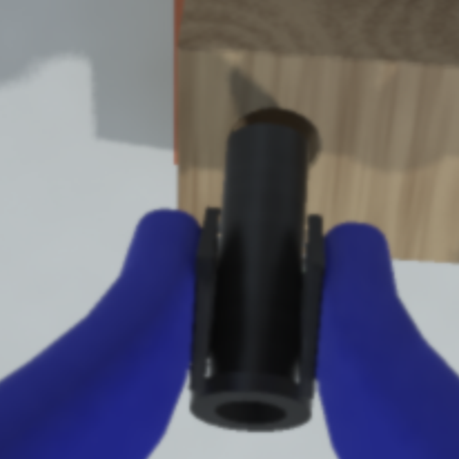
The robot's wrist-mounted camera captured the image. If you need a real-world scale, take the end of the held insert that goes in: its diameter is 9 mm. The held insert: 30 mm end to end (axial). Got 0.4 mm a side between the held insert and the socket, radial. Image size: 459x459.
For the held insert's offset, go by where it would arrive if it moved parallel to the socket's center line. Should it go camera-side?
No.

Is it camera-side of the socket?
Yes.

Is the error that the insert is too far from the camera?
No

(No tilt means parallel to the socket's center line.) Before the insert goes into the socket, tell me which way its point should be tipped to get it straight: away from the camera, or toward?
Away

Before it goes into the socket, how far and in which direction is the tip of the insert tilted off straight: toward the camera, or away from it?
21° toward the camera

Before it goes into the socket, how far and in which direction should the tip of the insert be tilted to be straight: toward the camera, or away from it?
21° away from the camera

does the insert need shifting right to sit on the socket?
yes

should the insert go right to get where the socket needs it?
yes
